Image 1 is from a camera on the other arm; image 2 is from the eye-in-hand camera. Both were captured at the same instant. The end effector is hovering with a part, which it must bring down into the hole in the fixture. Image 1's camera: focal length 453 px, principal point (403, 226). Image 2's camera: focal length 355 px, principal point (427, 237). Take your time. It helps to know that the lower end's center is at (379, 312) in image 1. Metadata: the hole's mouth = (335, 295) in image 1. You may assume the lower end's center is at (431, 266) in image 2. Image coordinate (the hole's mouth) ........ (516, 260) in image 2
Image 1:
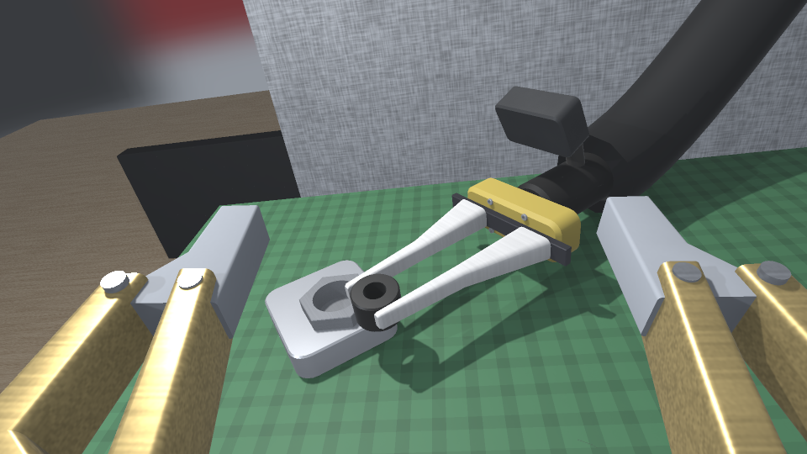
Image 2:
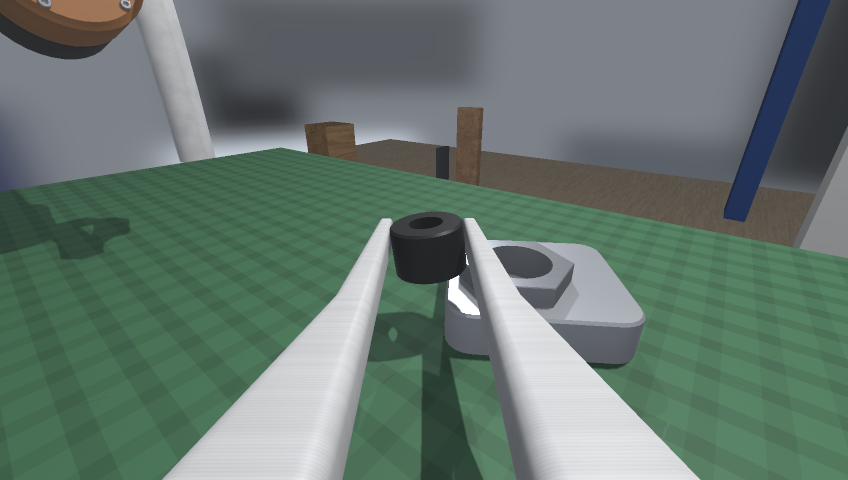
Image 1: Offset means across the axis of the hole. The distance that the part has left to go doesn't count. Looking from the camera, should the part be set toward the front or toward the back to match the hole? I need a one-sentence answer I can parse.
It should be set toward the back.

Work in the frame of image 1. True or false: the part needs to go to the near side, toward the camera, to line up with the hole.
False

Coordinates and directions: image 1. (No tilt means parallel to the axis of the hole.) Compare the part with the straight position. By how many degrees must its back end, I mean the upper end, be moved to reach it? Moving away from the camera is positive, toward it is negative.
+7°

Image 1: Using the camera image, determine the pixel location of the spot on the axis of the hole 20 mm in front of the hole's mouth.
(329, 273)

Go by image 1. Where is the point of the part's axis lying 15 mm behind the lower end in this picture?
(376, 296)

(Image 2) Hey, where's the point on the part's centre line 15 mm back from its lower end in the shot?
(427, 235)

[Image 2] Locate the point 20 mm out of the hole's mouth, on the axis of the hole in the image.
(520, 222)

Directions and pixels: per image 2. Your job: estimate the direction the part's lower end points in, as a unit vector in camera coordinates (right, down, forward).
[0.11, 0.92, 0.37]

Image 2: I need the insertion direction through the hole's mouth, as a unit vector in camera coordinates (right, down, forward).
[0.01, 0.91, 0.41]

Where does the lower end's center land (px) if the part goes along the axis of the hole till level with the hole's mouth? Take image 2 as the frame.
(431, 273)

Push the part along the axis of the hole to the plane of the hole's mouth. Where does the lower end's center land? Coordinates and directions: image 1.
(380, 316)
